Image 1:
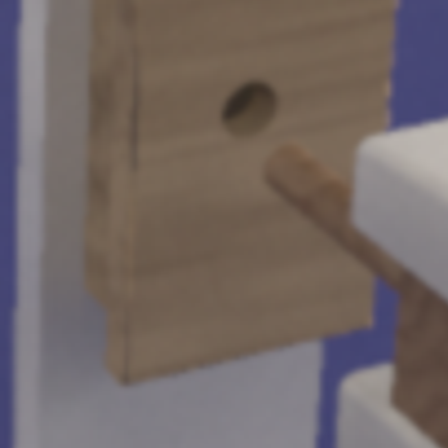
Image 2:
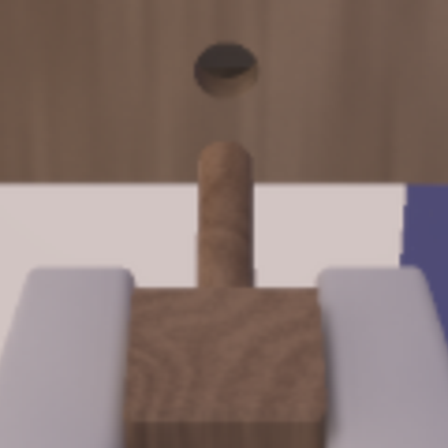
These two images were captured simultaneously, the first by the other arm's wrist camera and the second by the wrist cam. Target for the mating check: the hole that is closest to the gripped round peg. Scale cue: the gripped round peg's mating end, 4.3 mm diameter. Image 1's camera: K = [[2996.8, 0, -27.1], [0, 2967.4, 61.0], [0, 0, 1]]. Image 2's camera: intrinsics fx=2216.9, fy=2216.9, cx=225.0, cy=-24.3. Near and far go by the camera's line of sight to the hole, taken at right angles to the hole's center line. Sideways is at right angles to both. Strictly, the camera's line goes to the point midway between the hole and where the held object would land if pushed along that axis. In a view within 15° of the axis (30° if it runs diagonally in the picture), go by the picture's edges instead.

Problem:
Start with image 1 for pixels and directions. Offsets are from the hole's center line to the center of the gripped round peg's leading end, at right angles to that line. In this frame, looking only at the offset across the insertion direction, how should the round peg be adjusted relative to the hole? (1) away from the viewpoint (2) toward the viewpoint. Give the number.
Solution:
1

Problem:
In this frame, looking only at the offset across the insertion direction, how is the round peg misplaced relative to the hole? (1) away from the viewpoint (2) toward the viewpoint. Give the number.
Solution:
2

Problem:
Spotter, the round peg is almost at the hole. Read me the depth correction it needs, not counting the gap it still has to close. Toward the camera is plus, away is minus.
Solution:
-2.0 mm

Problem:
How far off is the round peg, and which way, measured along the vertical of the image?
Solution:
1.8 mm toward the bottom

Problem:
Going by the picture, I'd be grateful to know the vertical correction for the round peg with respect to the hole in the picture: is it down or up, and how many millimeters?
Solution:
Up, 1.8 mm
